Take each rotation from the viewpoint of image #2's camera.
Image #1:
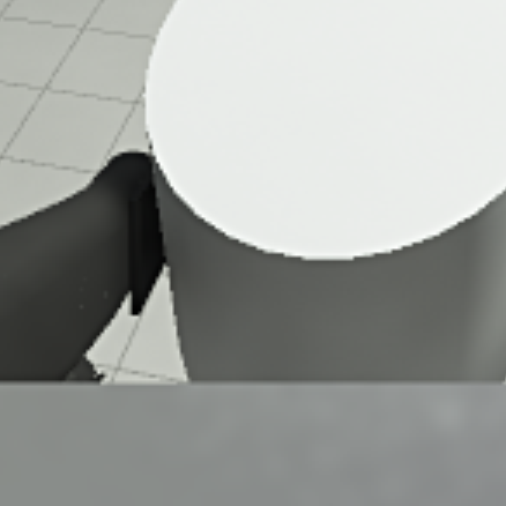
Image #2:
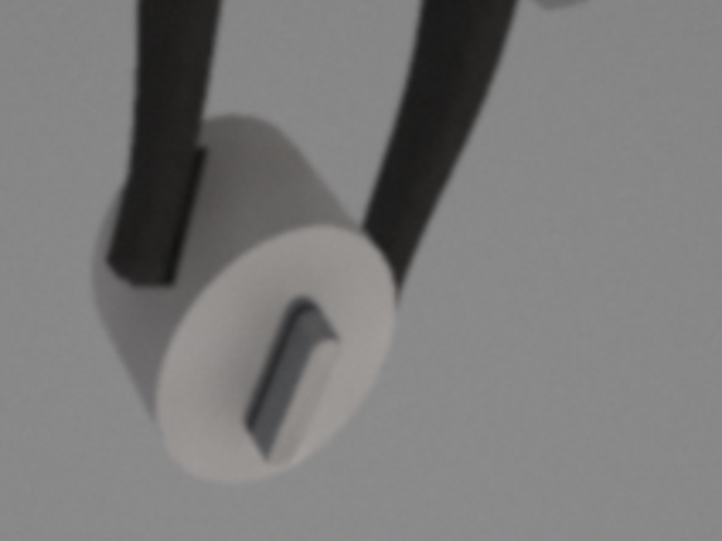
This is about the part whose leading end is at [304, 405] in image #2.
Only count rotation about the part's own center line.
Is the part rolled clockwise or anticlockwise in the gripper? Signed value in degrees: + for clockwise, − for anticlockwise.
-19
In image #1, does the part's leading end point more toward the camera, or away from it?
away
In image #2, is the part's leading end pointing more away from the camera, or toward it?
toward
